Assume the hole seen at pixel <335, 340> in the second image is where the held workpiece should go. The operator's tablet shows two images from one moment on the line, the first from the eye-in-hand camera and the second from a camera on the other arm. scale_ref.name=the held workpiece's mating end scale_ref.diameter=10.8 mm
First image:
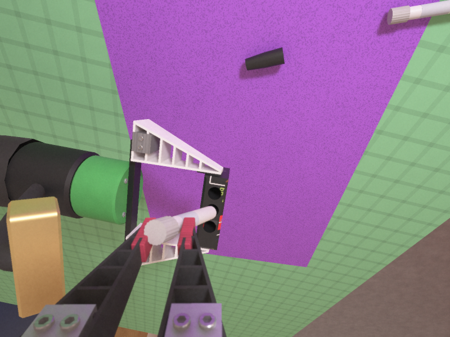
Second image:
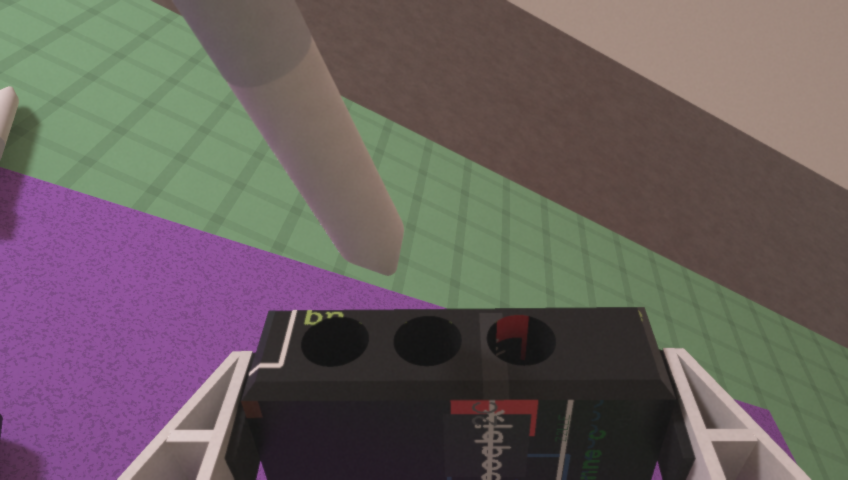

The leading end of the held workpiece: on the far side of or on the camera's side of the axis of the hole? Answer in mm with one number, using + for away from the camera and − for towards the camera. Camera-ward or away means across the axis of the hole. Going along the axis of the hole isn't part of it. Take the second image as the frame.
0.1
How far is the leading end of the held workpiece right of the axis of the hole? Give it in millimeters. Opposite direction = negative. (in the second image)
10.8
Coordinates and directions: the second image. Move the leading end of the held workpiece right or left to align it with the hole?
Left
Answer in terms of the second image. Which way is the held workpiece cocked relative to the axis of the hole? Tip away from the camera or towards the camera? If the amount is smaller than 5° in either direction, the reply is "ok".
Away
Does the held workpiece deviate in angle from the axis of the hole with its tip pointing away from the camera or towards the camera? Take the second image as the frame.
Away
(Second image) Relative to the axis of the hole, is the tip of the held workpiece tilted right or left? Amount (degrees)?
15° right
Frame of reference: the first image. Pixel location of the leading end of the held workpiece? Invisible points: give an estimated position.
x=213, y=211
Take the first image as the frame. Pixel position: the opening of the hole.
x=214, y=193
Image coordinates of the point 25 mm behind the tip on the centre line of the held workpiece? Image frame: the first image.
x=203, y=215
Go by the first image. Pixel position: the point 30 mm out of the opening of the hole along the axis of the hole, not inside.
x=211, y=205
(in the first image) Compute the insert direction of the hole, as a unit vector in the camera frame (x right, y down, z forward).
[0.06, -0.26, 0.96]
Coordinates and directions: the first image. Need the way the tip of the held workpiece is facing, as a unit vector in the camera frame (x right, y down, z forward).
[0.31, 0.01, 0.95]
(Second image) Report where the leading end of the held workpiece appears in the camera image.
x=389, y=268
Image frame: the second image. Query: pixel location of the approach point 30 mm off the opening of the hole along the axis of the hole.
x=310, y=202
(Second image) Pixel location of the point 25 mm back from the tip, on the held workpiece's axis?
x=334, y=172
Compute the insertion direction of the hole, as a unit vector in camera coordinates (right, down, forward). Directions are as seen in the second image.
[0.04, 0.79, 0.62]
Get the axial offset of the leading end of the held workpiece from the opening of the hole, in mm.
14.9
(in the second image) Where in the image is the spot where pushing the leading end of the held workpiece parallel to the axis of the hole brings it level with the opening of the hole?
x=395, y=331
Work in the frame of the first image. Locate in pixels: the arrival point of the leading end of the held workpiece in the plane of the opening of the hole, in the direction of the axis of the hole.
x=215, y=204
